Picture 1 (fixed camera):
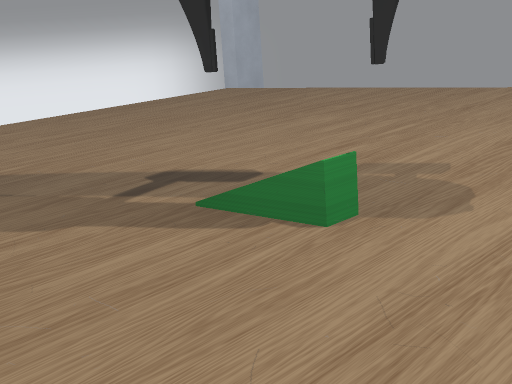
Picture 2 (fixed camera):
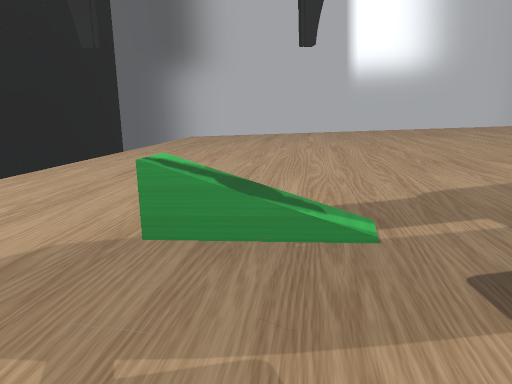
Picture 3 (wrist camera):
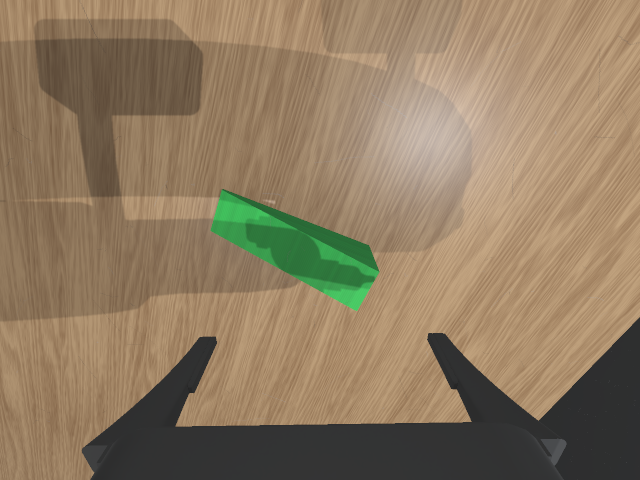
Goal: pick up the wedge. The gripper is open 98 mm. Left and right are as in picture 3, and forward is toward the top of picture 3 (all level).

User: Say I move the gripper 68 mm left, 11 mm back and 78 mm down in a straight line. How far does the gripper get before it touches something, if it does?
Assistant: About 82 mm
